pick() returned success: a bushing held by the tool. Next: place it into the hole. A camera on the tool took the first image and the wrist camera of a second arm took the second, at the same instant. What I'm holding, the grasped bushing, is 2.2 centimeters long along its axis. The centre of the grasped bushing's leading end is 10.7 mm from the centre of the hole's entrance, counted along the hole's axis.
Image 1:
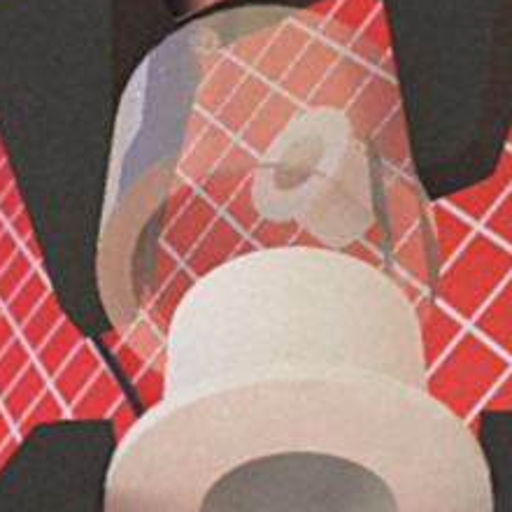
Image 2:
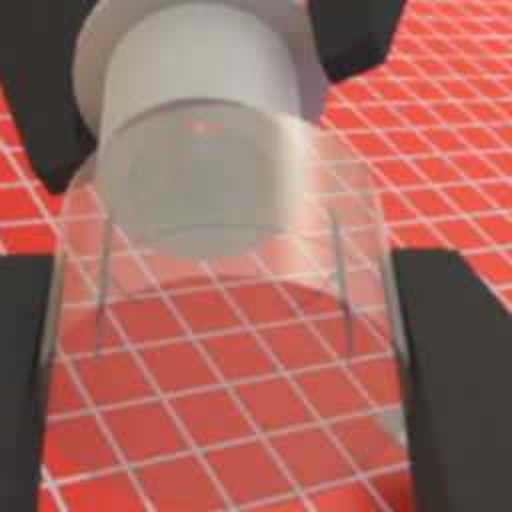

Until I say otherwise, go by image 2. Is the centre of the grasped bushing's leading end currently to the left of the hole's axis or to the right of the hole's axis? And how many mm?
2.3 mm left
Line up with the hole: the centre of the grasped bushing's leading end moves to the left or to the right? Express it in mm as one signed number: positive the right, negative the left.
+2.3
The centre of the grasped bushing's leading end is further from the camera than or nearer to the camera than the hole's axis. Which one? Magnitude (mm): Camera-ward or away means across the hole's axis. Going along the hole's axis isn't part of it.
1.1 mm further
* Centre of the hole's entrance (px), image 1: [269, 282]
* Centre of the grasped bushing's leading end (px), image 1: [295, 349]
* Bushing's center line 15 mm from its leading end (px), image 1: [297, 459]
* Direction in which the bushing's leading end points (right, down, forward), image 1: [-0.03, -0.75, 0.66]
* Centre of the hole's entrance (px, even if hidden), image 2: [221, 238]
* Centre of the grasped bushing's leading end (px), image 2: [201, 184]
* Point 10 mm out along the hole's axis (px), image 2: [221, 181]
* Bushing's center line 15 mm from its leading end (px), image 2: [201, 110]
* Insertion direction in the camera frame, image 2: [0.01, 0.73, -0.68]
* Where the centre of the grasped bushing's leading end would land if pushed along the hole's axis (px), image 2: [201, 246]
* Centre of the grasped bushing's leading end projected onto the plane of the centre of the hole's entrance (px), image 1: [293, 281]
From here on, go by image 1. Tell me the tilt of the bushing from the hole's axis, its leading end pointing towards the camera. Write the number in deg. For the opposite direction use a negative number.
0
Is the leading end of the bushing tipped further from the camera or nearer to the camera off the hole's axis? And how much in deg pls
0 degrees
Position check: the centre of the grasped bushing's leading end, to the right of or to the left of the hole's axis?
Right
